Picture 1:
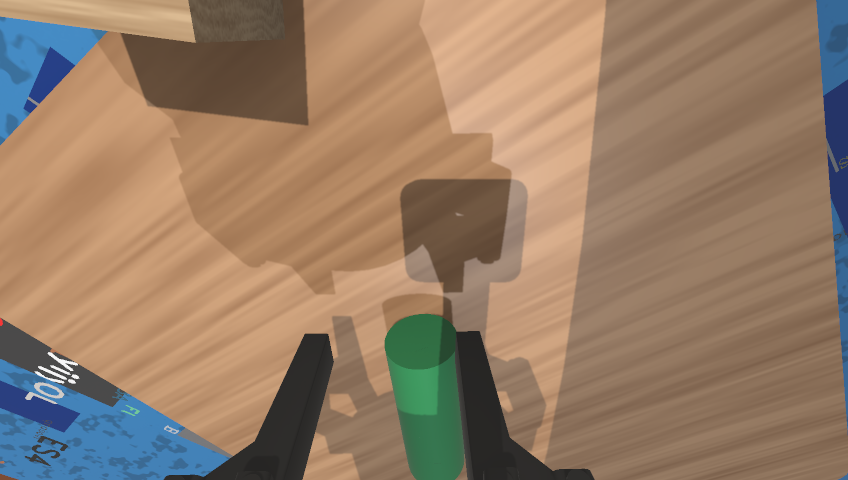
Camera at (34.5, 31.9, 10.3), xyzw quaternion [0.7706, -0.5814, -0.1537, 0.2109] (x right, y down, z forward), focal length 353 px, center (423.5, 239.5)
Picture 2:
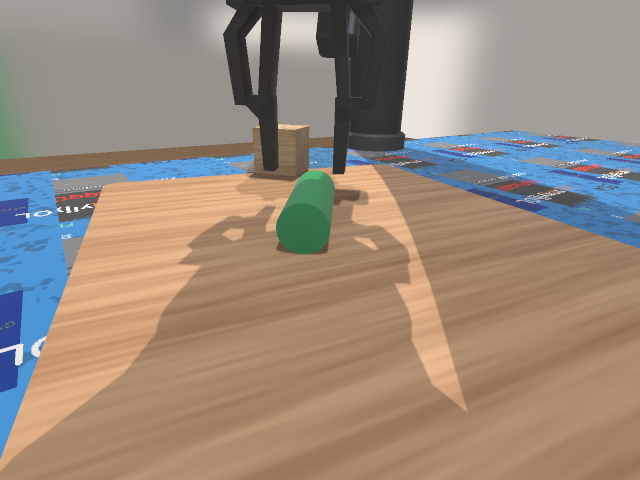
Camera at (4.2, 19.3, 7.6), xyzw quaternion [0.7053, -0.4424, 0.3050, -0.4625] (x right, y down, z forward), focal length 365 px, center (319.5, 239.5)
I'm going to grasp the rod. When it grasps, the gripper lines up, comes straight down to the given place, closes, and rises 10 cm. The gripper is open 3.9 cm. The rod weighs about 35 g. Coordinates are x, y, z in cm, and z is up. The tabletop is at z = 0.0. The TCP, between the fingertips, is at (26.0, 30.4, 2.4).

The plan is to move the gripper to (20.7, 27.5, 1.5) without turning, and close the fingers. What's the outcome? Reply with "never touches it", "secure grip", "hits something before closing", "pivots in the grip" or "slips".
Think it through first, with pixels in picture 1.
Open fingertips: (387, 433) and (479, 431)
Their height above the table: 1.5 cm
Way in: clear.
The fingers overlap it by 1.1 cm from their tips.
Width at the pads: 2.6 cm
Once gripped, the pads press on it about 5° from head-on.
Weight: about 35 g
Center of mass: (429, 405), 1.5 cm horizontally from the middle of where it's gripped
The pads can hold that.
Answer: secure grip

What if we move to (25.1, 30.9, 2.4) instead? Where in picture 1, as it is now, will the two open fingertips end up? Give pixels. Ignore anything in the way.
(312, 364) and (432, 362)

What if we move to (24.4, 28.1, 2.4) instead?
(390, 393) and (502, 392)

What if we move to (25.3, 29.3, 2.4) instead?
(363, 370) and (481, 368)
